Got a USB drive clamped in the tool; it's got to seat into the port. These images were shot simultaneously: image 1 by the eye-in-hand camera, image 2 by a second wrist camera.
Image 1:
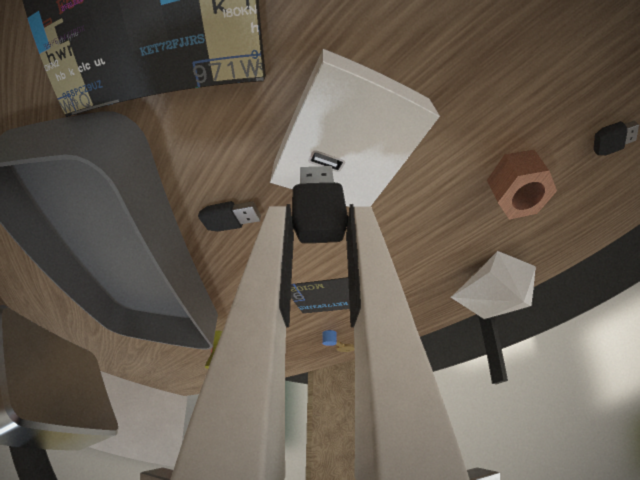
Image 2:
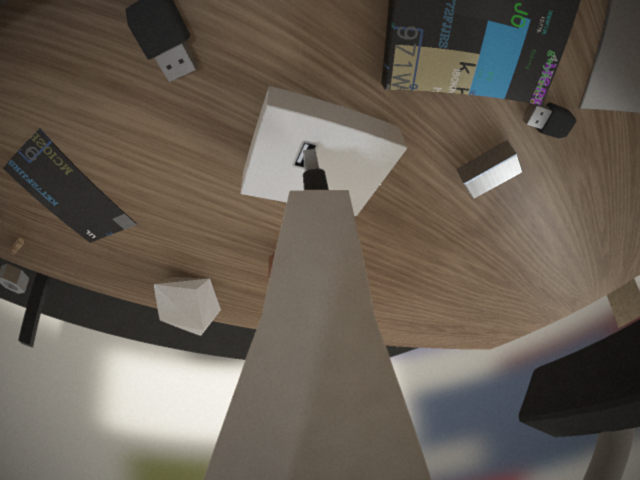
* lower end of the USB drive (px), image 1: (315, 170)
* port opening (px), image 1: (326, 161)
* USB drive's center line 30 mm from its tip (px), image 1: (320, 227)
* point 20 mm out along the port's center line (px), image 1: (326, 195)
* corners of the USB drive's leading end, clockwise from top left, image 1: (299, 166), (331, 165), (331, 175), (300, 176)
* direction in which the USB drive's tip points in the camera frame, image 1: [-0.06, -0.75, 0.66]
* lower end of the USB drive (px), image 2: (309, 160)
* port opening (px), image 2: (304, 155)
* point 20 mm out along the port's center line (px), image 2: (307, 191)
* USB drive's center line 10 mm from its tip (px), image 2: (313, 180)
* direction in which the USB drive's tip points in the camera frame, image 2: [-0.14, -0.86, 0.50]
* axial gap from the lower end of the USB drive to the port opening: 8.4 mm
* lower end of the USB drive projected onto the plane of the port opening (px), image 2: (308, 146)
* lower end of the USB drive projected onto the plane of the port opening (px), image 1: (316, 157)

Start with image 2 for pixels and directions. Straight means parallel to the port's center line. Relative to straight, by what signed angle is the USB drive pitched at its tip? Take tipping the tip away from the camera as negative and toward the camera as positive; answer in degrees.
+4°

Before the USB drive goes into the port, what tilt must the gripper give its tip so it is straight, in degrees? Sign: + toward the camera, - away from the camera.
-4°

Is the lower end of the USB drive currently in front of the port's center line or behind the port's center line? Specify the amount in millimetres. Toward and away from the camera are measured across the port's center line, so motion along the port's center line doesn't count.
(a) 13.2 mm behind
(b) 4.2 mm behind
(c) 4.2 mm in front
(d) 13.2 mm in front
c

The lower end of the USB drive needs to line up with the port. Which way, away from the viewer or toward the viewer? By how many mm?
away, 4.2 mm

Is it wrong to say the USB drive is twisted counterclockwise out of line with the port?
No

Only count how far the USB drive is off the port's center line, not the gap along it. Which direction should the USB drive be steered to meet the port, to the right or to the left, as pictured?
It should be steered to the left.

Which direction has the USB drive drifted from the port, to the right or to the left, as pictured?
It has drifted to the right.

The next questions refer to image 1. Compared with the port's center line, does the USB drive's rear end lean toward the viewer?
yes

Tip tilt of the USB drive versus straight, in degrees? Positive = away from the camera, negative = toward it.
+4°
